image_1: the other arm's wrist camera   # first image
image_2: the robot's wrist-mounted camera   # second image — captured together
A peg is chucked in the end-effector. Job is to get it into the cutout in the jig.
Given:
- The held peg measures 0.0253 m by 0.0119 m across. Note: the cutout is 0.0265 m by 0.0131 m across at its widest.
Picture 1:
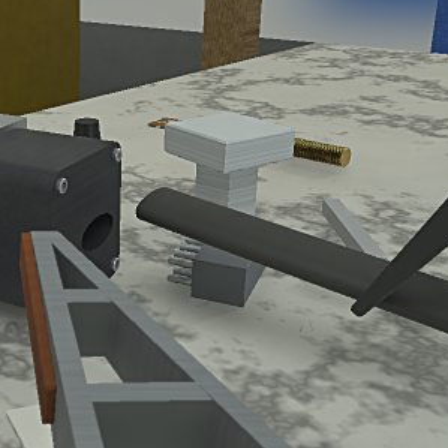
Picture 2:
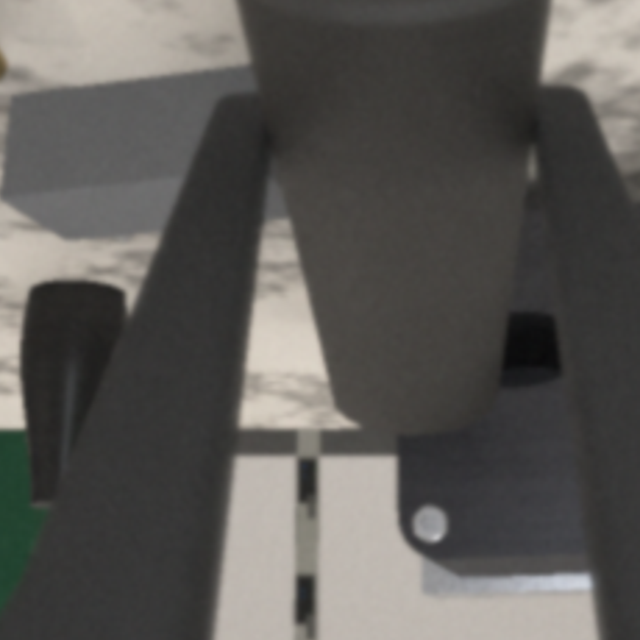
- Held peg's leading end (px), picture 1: (151, 202)
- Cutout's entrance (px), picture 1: (97, 231)
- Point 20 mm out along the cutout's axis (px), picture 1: (145, 242)
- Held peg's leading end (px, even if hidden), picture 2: (415, 398)
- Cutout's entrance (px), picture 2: (510, 349)
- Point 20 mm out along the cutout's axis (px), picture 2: (500, 319)
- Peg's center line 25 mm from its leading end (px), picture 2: (412, 344)
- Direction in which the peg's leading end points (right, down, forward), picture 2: [0.01, 0.47, 0.88]
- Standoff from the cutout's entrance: 15.9 mm
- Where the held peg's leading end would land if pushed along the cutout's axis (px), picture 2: (429, 417)
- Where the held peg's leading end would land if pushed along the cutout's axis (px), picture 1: (114, 195)

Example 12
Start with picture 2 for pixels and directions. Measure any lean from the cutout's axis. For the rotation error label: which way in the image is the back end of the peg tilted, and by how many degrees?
Right, 7.3°

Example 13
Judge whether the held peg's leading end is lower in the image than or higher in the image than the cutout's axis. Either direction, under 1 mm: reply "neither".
Lower

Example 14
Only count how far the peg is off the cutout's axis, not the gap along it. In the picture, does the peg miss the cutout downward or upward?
It misses downward in the picture.

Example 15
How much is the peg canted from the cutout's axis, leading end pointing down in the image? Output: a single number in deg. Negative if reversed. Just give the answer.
5.9

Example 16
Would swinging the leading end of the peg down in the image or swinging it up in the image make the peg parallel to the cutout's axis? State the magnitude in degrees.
5.9° up

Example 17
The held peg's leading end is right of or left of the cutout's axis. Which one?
Left
